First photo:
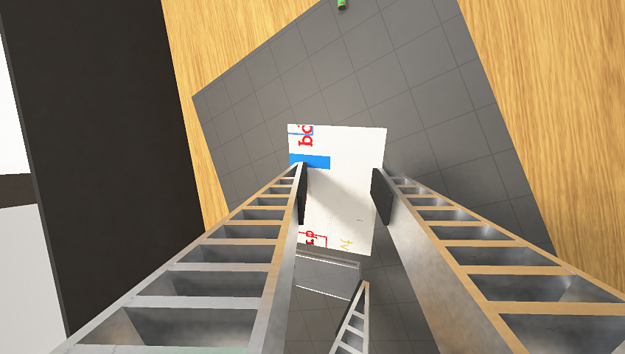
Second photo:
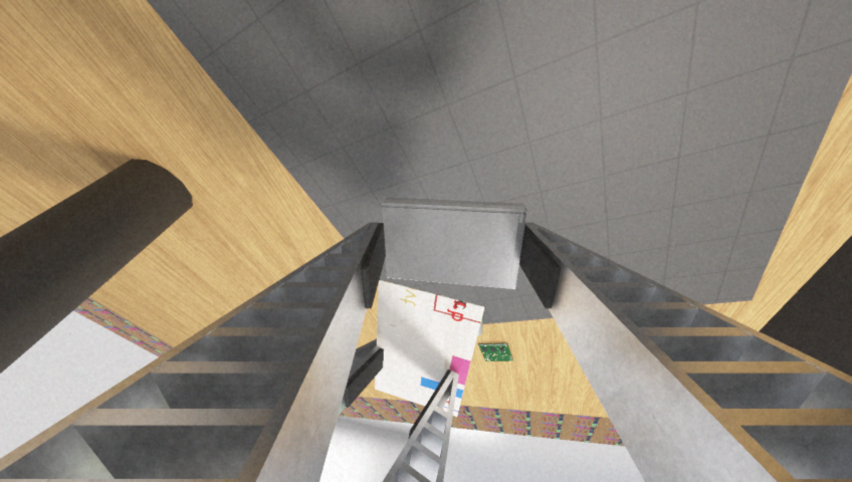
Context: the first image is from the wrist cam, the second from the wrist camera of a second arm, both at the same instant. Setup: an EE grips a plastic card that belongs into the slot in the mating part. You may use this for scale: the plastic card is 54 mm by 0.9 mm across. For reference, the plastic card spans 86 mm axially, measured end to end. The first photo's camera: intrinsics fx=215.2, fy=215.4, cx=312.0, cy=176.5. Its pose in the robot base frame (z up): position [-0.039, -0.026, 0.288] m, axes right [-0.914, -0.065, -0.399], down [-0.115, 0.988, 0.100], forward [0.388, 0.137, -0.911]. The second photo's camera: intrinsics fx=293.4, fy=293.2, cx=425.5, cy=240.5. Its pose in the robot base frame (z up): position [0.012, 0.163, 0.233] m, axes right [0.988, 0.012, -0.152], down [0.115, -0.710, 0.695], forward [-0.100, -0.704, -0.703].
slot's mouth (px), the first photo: (319, 256)
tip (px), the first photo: (331, 248)
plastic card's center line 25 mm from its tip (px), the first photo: (331, 219)
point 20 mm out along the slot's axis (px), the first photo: (316, 235)
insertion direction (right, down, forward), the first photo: [0.13, 0.90, 0.42]
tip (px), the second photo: (429, 292)
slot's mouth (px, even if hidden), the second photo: (449, 280)
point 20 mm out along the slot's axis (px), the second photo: (448, 314)
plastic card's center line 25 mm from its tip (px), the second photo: (424, 330)
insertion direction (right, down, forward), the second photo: [0.00, -0.91, -0.41]
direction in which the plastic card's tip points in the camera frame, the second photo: [0.10, -0.88, -0.46]
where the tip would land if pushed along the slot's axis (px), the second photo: (429, 276)
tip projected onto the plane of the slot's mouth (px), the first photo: (332, 257)

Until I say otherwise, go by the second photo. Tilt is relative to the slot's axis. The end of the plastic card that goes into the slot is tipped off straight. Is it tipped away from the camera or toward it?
toward

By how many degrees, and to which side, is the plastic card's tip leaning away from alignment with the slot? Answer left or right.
6 degrees, right

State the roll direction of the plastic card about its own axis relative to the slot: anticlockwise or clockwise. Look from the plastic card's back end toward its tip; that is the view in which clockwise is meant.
anticlockwise

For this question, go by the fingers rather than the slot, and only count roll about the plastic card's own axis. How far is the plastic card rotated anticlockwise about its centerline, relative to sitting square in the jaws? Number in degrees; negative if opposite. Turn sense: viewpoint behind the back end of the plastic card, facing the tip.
-14

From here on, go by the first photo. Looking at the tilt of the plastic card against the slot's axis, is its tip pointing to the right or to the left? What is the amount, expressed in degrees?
left, 7°

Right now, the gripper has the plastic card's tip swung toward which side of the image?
Left
